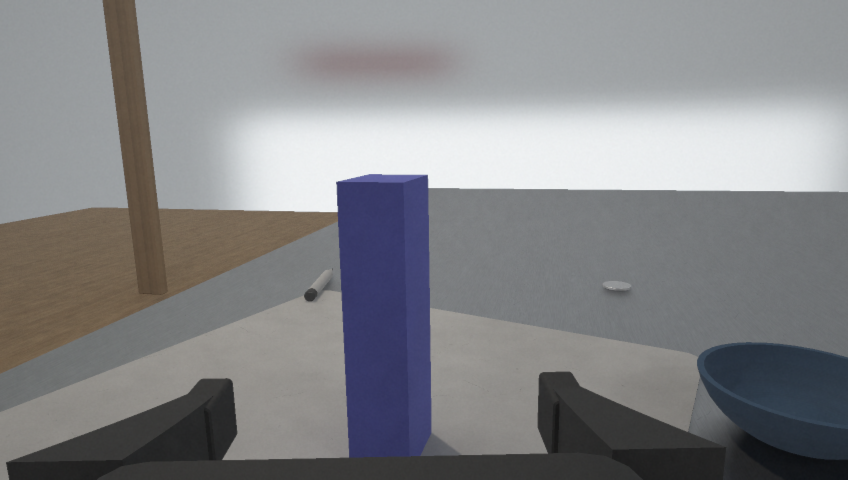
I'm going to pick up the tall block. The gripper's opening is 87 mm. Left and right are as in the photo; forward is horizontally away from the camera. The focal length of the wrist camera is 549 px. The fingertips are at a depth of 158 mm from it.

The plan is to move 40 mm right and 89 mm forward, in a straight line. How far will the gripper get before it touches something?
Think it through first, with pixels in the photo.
Path of the gripper's tip: (387, 404) to (488, 304)
Height above the table: 59 mm to 59 mm
After 64 mm, a finger hits the tall block at (350, 313).
Answer: About 64 mm

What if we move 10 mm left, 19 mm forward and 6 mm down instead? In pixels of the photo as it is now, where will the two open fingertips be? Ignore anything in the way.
(226, 394) and (494, 388)

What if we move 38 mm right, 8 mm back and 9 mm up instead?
(364, 388) and (687, 382)

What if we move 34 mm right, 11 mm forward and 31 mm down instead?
(363, 478) and (635, 472)

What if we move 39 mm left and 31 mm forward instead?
(151, 363) and (405, 358)

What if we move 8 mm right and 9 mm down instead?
(265, 435) and (564, 429)

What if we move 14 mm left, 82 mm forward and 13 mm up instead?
(265, 284) and (468, 280)

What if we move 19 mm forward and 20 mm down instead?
(260, 435) and (524, 429)
